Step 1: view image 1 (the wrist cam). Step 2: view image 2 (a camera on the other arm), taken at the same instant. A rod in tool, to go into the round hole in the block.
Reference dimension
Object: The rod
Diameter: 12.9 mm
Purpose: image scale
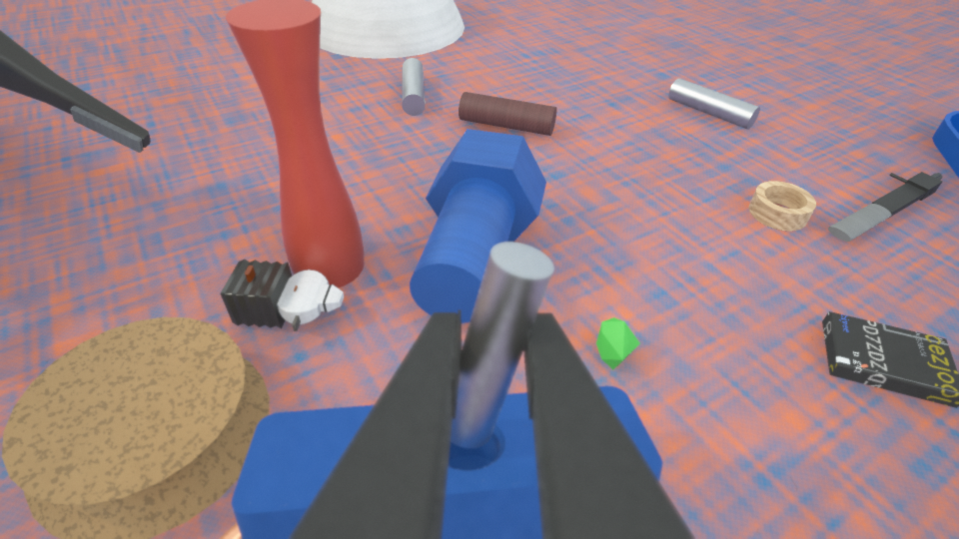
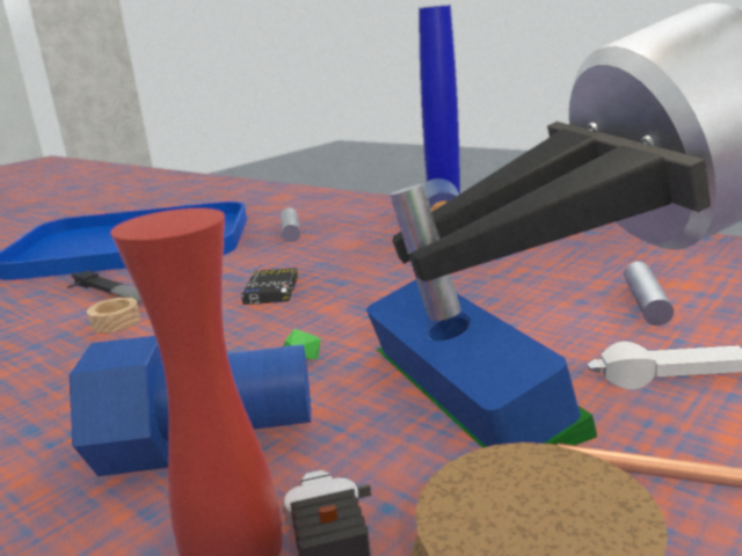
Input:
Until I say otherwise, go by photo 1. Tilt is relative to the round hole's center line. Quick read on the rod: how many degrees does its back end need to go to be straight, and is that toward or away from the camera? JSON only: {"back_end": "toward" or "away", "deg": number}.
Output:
{"back_end": "away", "deg": 7}
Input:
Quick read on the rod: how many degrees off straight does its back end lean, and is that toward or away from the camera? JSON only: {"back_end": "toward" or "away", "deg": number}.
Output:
{"back_end": "toward", "deg": 7}
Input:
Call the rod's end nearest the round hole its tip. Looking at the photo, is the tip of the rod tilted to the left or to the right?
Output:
To the left.
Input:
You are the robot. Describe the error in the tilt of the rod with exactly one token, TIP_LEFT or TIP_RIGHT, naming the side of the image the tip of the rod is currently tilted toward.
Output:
TIP_LEFT
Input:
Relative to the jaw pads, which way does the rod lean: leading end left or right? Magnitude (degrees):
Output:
Left, 14°
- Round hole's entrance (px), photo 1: (468, 441)
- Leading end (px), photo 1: (466, 426)
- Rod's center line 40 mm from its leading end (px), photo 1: (509, 297)
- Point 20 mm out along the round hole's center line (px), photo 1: (467, 377)
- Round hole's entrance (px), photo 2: (447, 326)
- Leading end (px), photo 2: (444, 314)
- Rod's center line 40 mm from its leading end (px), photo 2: (413, 214)
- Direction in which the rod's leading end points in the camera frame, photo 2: [0.30, 0.93, 0.19]
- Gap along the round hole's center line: 5.5 mm
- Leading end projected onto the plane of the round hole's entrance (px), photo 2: (448, 326)
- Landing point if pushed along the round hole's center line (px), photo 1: (466, 443)
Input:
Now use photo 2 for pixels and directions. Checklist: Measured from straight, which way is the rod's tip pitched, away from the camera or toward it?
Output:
The tip is pitched 15° toward the camera.
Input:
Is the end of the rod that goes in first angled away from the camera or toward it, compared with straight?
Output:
toward
